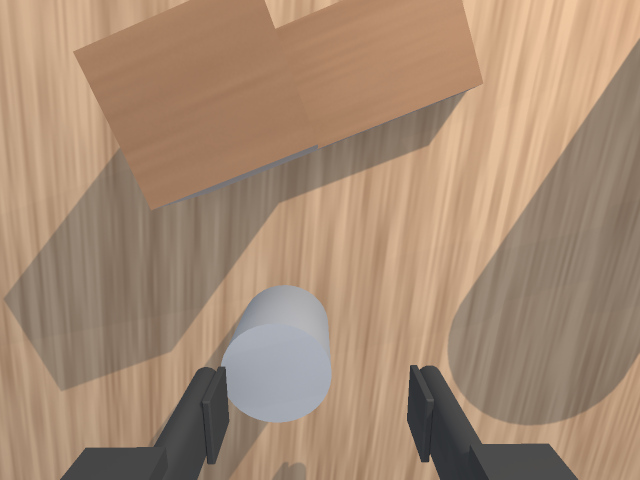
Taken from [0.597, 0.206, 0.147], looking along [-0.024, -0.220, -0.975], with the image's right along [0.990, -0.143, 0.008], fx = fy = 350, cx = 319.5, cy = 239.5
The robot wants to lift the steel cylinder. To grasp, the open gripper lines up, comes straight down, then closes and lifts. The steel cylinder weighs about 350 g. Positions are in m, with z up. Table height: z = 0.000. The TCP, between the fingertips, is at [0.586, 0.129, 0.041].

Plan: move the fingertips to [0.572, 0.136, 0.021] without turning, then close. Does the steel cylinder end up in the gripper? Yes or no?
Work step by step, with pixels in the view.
Open fingertips: [201, 350] and [358, 349]
Their height above the table: 0.021 m
Way in: clear.
The fingers overlap it by 0.016 m from their tips.
Width at the pads: 0.038 m
Once gripped, the pads press on it head-on.
Weight: about 350 g
Center of mass: [281, 346], 0.000 m horizontally from the middle of where it's gripped
The pads can hold that.
Answer: Yes

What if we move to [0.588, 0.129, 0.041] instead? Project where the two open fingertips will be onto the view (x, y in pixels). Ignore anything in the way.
[232, 393] and [412, 391]

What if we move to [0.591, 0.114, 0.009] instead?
[264, 375] and [404, 374]

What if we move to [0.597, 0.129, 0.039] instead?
[260, 386] and [437, 384]

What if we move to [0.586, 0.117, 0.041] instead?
[234, 423] and [411, 422]

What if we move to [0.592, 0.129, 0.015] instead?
[257, 350] and [406, 349]

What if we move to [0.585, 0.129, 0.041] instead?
[223, 394] and [403, 393]

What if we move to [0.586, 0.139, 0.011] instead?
[240, 326] and [387, 325]
